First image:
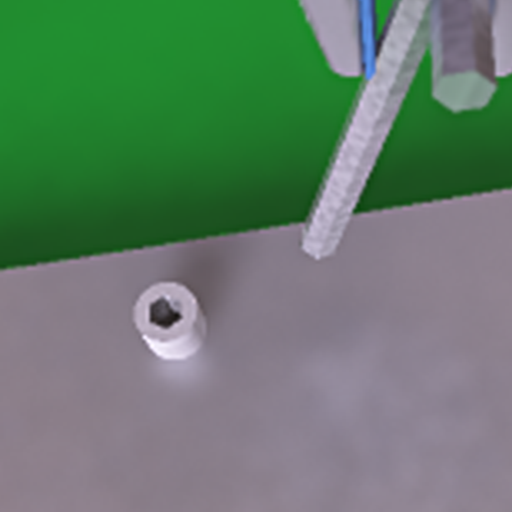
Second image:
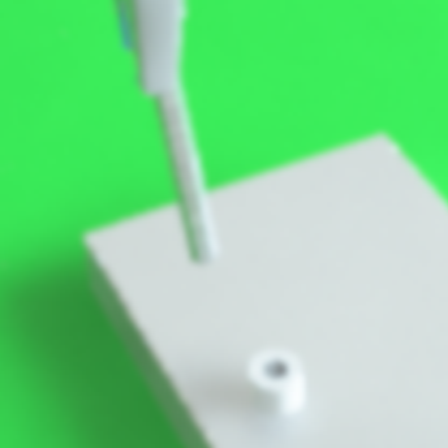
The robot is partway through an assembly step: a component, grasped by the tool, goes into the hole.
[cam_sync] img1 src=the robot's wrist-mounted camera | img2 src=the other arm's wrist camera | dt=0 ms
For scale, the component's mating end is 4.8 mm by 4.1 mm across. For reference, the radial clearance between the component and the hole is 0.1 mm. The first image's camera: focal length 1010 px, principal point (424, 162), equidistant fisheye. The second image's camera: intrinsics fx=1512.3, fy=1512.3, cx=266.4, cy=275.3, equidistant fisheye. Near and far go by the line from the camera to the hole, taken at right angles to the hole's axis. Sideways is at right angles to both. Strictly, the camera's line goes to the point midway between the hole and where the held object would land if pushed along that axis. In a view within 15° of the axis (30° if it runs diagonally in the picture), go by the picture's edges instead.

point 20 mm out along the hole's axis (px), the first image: (126, 243)
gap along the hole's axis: 8 mm
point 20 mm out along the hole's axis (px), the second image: (273, 282)
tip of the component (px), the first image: (317, 244)

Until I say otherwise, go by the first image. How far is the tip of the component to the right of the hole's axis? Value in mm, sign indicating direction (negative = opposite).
22

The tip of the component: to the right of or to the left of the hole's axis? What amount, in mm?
22 mm right
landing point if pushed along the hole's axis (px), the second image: (207, 292)
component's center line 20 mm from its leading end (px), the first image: (355, 153)
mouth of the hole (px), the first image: (165, 311)
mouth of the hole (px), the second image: (275, 369)
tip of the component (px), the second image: (205, 259)

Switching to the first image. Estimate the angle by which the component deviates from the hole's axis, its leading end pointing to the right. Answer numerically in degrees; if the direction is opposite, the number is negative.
-18

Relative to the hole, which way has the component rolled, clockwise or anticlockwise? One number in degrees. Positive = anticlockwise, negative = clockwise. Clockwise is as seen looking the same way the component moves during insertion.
-11

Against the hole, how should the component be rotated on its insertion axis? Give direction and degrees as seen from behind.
Anticlockwise 11°
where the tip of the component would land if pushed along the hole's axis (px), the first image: (322, 270)
